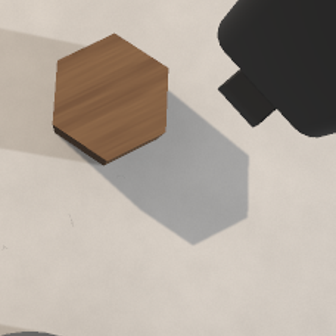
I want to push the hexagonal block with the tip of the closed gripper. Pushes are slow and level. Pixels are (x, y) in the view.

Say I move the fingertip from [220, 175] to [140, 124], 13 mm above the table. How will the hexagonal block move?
It slides along with almost no turn.
